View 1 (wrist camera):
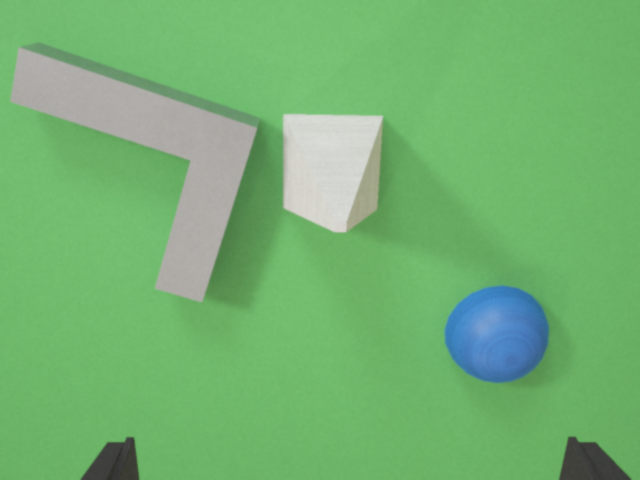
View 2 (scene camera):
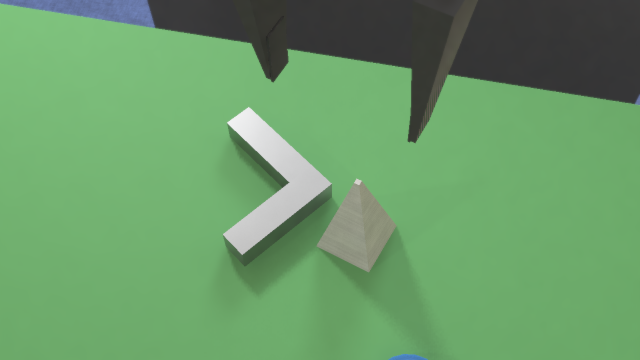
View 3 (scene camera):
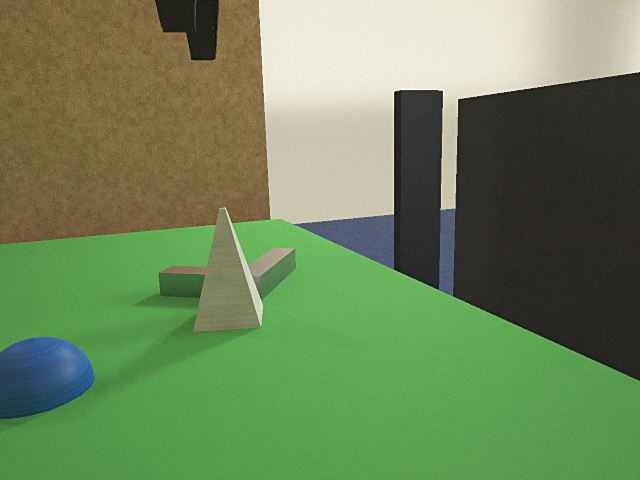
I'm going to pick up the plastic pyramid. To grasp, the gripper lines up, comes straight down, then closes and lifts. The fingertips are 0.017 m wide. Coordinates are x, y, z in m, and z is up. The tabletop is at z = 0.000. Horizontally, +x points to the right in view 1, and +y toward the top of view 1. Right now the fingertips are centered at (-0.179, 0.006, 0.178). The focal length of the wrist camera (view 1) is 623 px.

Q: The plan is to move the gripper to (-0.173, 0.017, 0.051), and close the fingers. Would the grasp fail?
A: No
